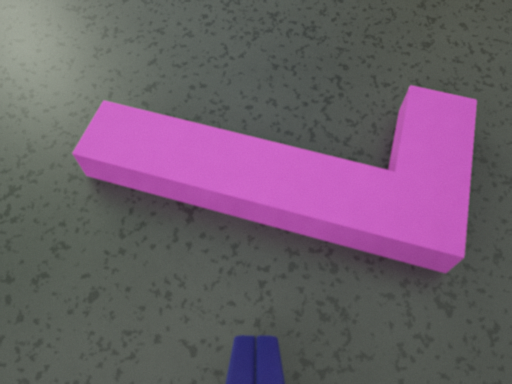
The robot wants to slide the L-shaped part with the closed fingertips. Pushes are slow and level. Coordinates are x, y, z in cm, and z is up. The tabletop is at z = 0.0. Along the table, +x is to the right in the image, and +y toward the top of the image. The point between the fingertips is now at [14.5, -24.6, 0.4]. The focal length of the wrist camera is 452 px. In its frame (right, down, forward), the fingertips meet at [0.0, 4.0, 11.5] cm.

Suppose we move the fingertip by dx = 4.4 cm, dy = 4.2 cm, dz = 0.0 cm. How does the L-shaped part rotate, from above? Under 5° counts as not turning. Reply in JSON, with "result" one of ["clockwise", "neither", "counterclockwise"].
{"result": "counterclockwise"}
